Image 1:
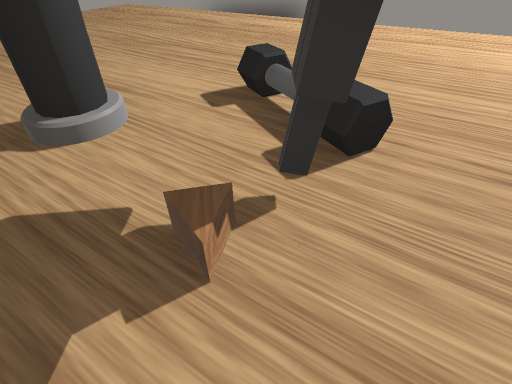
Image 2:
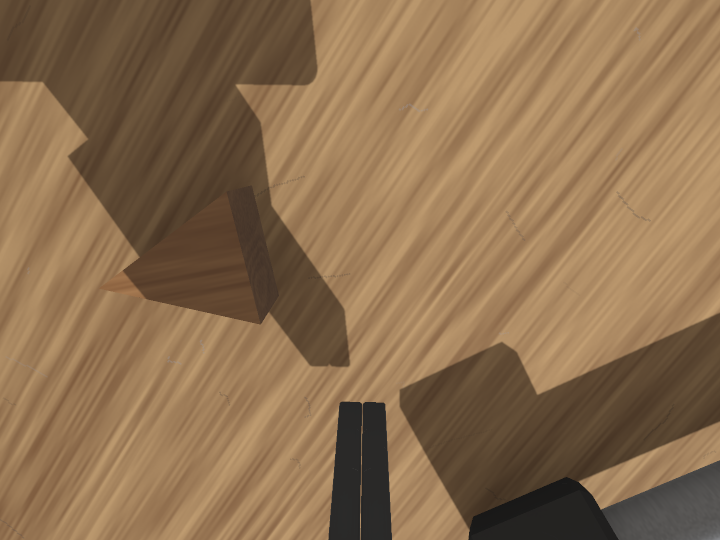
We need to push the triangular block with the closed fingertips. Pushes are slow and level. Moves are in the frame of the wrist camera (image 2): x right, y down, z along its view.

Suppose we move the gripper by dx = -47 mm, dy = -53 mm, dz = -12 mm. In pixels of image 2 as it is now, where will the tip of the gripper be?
[203, 257]

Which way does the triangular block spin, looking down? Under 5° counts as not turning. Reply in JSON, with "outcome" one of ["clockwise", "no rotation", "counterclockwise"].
{"outcome": "counterclockwise"}
